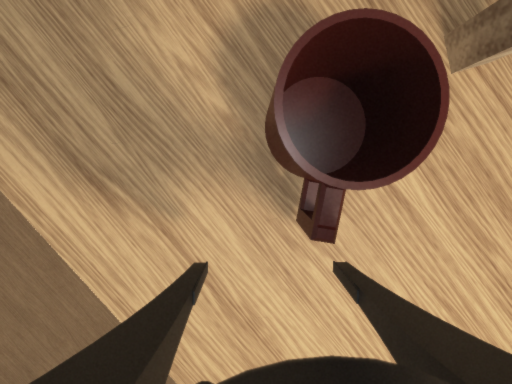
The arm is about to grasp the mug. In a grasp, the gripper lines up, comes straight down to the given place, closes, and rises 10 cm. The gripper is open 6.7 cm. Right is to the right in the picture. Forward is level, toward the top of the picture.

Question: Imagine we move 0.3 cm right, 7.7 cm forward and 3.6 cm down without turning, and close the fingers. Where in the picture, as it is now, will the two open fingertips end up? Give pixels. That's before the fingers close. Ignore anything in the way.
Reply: [220, 128] and [324, 128]

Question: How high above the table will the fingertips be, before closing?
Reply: 1.4 cm

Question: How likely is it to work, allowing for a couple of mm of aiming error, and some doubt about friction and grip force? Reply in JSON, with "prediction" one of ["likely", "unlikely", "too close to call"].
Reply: {"prediction": "likely"}

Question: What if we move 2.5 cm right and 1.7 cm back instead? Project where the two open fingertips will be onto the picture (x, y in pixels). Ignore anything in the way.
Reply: [254, 296] and [377, 295]

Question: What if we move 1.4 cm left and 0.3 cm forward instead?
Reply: [181, 262] and [307, 261]

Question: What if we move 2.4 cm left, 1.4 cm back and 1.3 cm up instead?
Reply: [155, 305] and [292, 304]

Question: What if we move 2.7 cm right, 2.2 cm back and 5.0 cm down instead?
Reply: [256, 269] and [347, 268]

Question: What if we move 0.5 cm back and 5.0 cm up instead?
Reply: [185, 333] and [373, 332]

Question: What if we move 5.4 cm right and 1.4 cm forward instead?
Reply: [309, 241] and [434, 240]

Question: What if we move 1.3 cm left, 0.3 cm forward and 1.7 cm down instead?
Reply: [189, 250] and [302, 250]

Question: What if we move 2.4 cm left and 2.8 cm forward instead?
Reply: [161, 215] and [289, 215]
